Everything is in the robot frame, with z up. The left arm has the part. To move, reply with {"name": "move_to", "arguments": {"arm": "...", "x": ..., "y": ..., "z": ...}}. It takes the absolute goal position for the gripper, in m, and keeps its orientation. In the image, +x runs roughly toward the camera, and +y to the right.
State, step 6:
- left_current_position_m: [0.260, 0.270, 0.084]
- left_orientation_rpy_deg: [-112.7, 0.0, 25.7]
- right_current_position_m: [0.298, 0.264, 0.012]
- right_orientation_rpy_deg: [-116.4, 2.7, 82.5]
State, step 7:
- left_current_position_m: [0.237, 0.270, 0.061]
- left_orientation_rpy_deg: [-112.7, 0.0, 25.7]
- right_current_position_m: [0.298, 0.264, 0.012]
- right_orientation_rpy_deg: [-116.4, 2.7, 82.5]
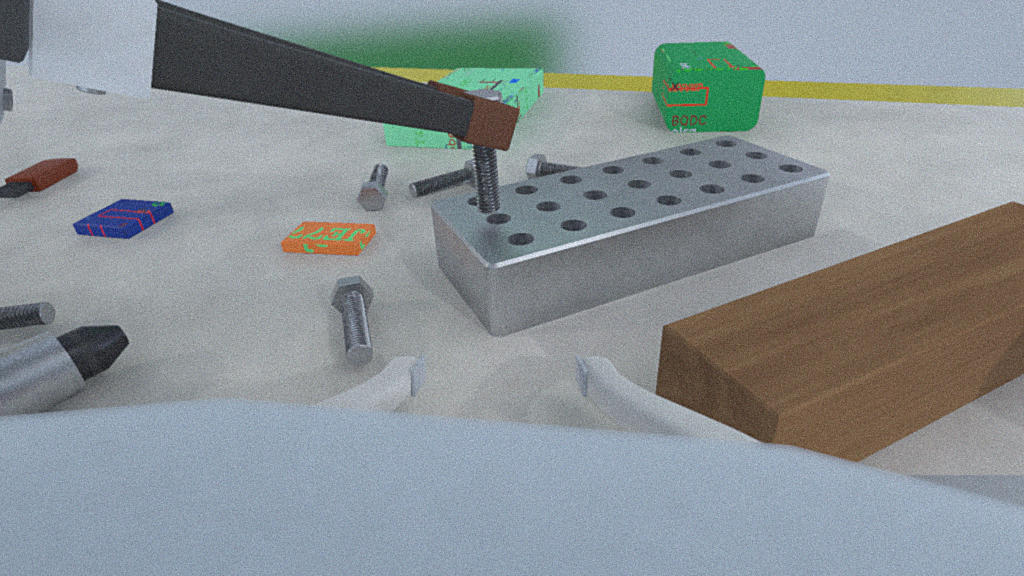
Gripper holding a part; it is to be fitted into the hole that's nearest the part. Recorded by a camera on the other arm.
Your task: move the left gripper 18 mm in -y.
{"name": "move_to", "arguments": {"arm": "left", "x": 0.237, "y": 0.252, "z": 0.061}}
